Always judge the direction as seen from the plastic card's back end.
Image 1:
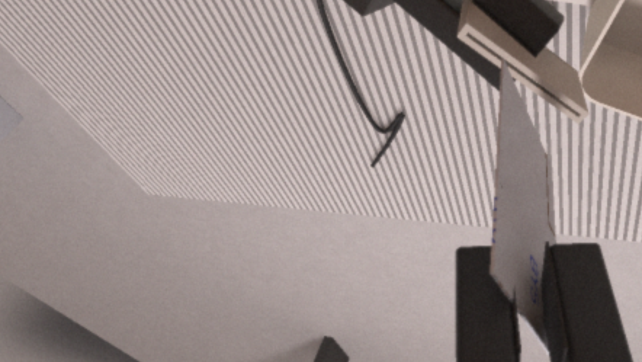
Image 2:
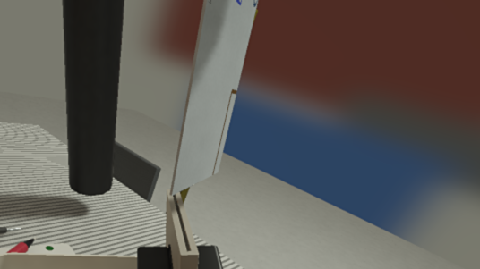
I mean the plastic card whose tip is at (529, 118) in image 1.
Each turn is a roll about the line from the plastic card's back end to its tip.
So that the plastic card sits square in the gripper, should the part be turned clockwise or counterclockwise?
Clockwise
